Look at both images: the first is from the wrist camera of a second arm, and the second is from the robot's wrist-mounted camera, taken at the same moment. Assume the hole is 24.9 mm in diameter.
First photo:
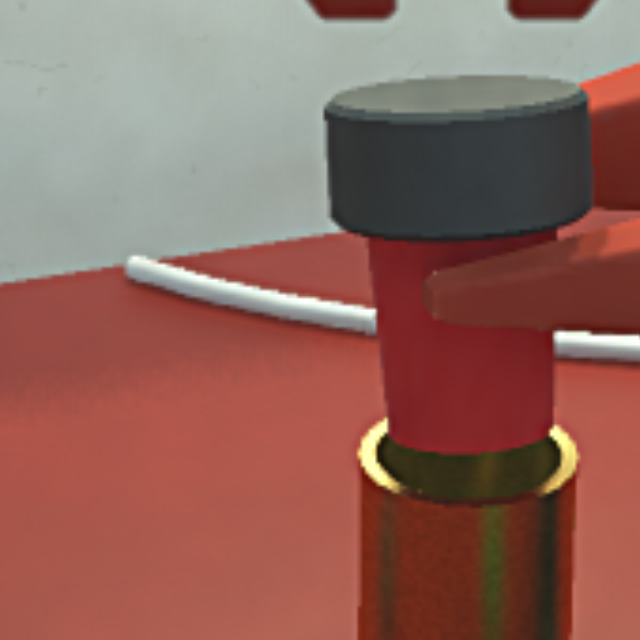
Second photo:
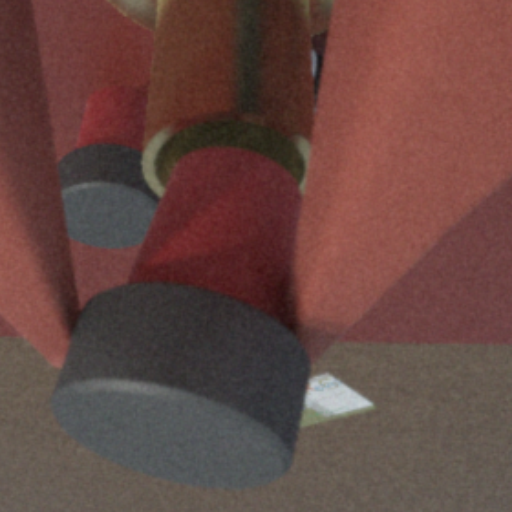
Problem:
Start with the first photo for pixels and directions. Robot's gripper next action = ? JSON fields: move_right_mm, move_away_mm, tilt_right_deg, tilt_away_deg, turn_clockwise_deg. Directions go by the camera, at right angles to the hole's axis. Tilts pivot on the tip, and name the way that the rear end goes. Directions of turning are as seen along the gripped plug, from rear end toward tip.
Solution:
{"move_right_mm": -0.2, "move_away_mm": 1.2, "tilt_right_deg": 4, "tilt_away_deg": -10, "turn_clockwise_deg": 0}
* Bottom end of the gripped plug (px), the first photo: [471, 428]
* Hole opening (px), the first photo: [468, 452]
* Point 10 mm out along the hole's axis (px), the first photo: [470, 383]
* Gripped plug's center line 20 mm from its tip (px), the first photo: [464, 277]
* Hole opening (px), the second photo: [229, 169]
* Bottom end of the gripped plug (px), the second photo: [236, 191]
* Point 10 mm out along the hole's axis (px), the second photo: [228, 219]
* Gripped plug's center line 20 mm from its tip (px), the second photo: [208, 295]
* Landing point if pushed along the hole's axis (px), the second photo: [237, 170]
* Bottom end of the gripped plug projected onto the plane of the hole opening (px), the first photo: [470, 457]
